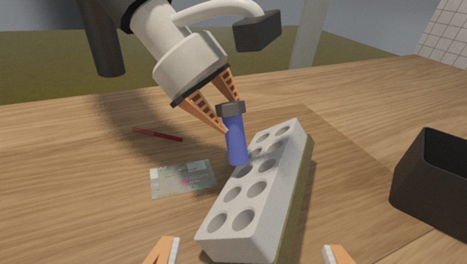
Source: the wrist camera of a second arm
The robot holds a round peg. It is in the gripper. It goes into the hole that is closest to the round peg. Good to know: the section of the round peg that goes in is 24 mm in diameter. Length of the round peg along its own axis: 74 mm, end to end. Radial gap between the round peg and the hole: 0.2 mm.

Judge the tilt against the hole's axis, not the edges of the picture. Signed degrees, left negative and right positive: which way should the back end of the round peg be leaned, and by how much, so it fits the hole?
-24.7°
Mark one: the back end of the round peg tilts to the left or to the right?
right
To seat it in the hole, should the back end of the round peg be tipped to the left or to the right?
left
